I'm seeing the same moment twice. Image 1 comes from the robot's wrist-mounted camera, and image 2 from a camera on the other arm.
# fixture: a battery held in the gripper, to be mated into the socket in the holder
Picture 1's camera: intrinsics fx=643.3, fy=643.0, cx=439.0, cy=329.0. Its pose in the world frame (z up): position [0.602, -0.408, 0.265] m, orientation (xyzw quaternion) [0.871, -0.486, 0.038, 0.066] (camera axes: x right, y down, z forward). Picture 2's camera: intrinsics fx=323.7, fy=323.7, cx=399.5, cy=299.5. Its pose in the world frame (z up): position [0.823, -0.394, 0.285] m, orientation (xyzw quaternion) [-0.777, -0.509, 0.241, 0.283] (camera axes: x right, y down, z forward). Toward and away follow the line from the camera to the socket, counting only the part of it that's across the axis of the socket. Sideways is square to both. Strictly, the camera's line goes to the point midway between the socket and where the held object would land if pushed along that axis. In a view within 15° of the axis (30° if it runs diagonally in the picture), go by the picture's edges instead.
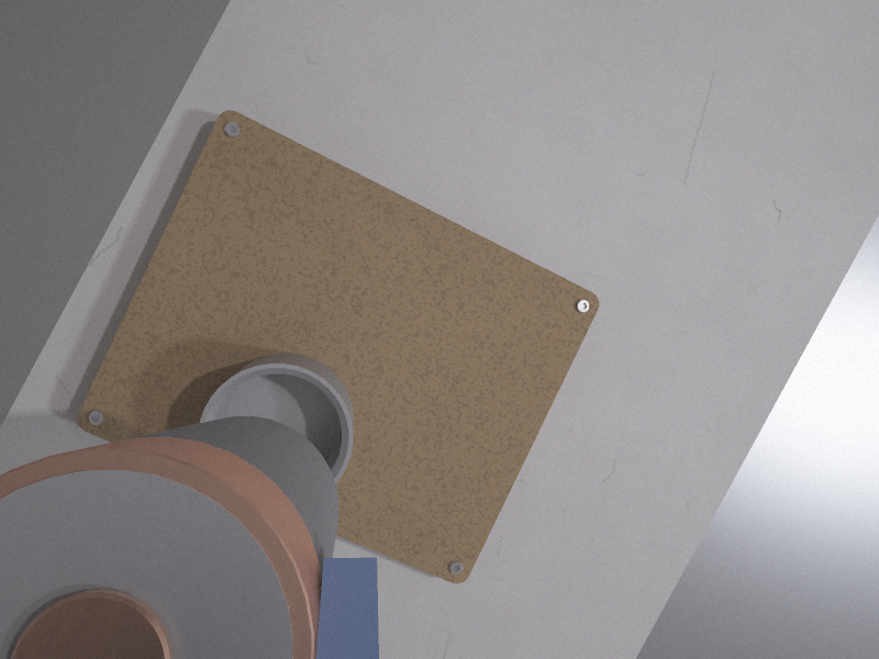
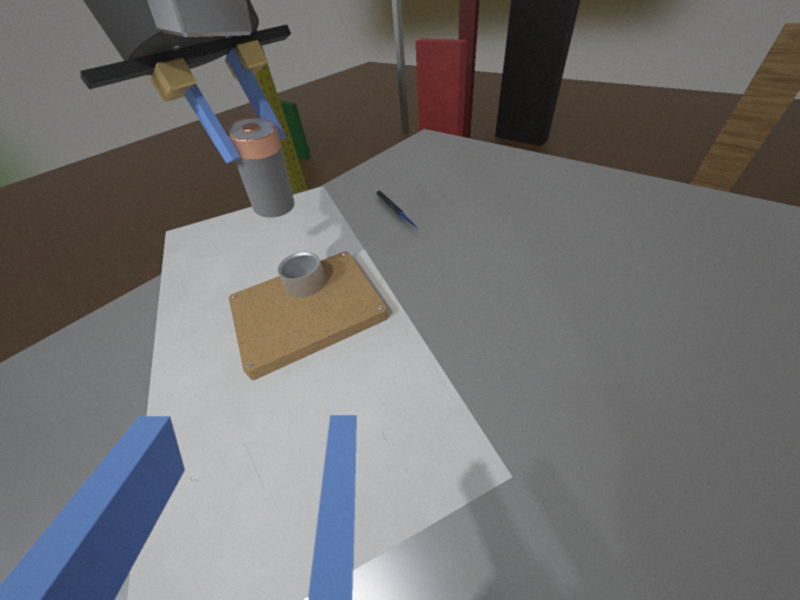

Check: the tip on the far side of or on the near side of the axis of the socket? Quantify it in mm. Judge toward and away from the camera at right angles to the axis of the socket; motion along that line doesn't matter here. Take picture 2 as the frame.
near side, 4.4 mm
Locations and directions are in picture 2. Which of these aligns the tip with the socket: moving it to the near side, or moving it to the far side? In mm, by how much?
far side, 4.4 mm
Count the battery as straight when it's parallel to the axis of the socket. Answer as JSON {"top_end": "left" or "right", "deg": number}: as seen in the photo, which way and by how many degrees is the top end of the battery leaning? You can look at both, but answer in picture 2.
{"top_end": "right", "deg": 5}
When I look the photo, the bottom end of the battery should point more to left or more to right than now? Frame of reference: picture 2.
right
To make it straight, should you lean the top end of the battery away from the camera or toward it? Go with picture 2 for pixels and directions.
away
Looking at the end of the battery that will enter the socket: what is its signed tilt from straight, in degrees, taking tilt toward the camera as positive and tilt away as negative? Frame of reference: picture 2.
-8°
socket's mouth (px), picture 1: (276, 438)
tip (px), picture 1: (241, 513)
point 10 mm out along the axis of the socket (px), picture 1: (272, 448)
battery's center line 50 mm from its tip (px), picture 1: (143, 615)
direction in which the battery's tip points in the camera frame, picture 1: [-0.12, 0.09, 0.99]
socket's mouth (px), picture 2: (298, 264)
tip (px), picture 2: (274, 205)
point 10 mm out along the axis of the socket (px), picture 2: (295, 256)
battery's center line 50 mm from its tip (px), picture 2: (256, 144)
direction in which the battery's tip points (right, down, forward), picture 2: [-0.05, 0.61, 0.79]
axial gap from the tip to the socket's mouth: 67.4 mm
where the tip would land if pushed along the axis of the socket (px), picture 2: (299, 267)
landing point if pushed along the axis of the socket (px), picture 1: (284, 424)
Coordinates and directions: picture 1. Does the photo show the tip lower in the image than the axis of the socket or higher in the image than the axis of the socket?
higher
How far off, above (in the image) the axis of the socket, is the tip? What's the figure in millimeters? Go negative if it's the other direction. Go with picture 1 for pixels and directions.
+3.9
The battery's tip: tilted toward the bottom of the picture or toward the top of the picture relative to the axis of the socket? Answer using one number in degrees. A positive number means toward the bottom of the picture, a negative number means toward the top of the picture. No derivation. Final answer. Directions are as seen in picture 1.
+10
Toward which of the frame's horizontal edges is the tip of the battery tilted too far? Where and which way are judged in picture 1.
Toward the bottom edge
